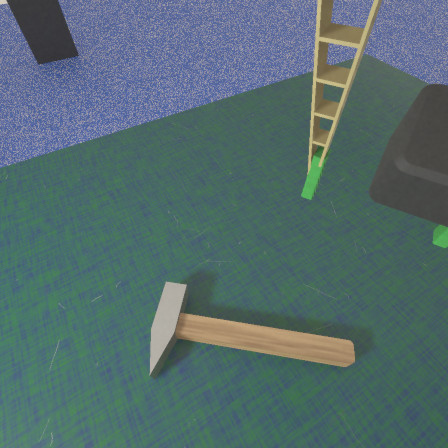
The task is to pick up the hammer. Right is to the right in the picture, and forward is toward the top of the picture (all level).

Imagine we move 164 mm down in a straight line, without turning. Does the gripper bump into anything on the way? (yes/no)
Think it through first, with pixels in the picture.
Path of the gripper's tip: (369, 214) to (309, 307)
Height above the table: 156 mm to -7 mm
After 156 mm, a finger hits the table at (272, 291).
Answer: yes
